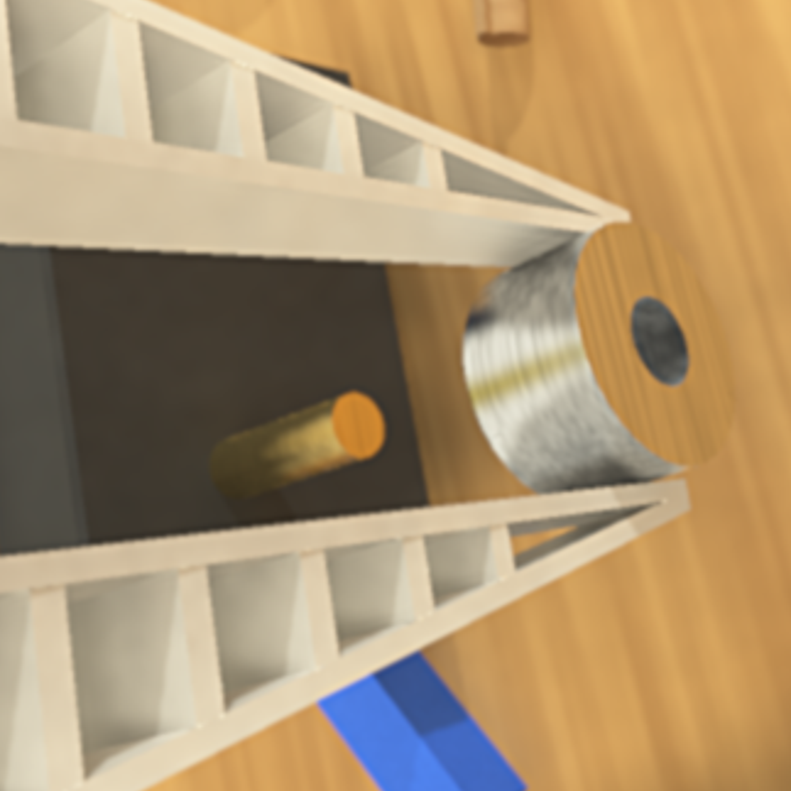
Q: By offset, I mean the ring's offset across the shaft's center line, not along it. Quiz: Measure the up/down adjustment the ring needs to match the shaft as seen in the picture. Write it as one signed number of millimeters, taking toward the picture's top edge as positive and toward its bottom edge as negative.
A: +3 mm
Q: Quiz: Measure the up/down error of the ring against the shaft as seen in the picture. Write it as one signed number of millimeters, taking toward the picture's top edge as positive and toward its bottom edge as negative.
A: -3 mm
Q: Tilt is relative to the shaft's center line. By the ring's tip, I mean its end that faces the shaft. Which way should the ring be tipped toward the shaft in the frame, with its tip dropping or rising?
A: rising
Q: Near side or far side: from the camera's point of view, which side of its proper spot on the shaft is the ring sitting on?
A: Near side
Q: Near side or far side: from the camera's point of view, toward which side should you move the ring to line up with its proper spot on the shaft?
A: Far side
